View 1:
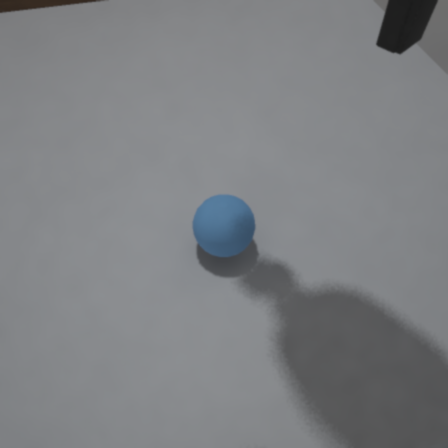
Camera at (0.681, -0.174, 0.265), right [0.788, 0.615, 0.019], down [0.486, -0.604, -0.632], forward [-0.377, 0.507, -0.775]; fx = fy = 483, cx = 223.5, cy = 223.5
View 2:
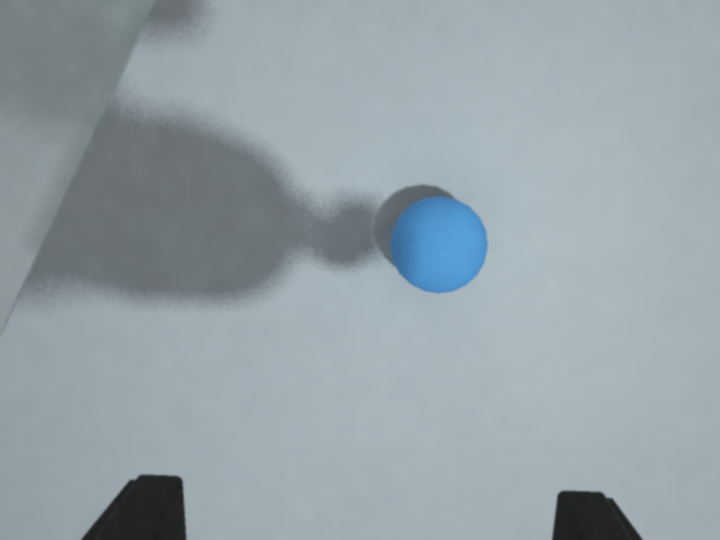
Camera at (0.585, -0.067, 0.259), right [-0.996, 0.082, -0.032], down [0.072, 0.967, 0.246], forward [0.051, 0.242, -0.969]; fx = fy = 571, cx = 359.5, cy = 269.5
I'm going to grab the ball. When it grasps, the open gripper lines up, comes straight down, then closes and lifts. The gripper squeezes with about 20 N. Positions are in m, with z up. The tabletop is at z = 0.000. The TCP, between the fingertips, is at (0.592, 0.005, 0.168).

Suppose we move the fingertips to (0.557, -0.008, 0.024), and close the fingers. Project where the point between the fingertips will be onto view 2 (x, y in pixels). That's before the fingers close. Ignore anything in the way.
(454, 262)

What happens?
It's held firmly, and lifts cleanly.
